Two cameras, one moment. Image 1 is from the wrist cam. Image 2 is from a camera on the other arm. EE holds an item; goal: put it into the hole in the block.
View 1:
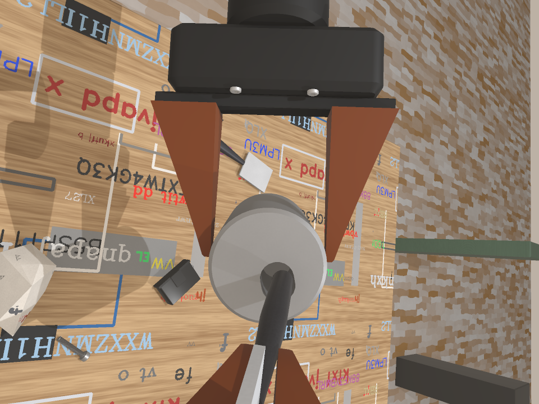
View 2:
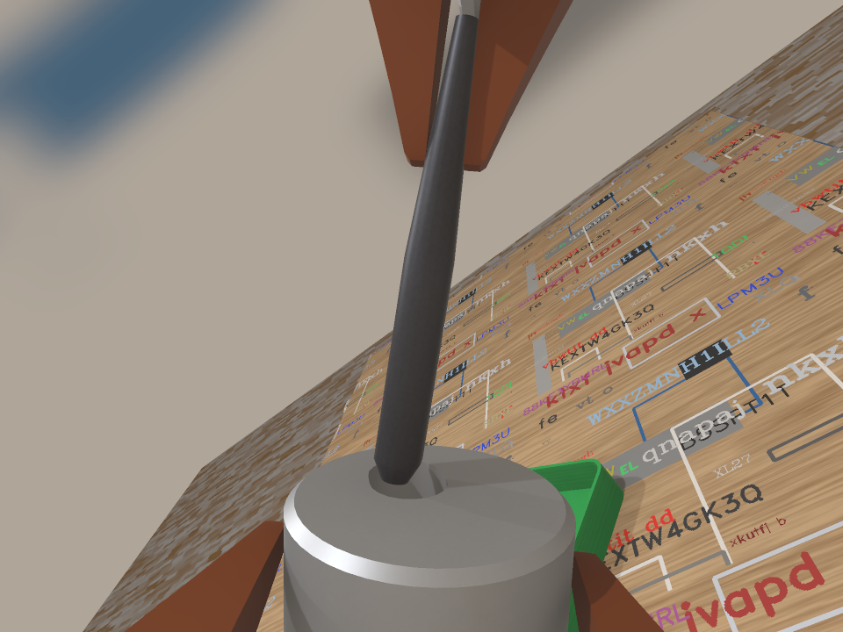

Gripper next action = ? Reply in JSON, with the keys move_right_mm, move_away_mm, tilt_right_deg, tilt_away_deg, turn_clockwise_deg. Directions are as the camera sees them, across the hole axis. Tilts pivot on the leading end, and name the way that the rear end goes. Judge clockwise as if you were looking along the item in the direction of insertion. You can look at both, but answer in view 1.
{"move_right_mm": -2.3, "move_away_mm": 0.6, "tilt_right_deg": 7, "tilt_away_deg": -1, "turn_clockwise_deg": -16}
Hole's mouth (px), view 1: (277, 282)
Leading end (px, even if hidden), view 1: (282, 280)
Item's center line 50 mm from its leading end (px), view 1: (269, 335)
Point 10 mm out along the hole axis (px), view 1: (278, 289)
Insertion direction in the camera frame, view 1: [-0.01, -0.11, 0.99]
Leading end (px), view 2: (395, 477)
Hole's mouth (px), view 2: (407, 478)
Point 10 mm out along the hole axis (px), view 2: (409, 427)
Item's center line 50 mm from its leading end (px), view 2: (436, 213)
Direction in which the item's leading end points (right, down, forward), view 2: [-0.15, 0.98, 0.13]
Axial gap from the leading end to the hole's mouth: 0 mm
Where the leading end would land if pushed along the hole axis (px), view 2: (395, 479)
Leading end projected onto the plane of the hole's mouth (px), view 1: (282, 280)

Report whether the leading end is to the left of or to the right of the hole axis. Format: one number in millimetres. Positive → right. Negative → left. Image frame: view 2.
-2
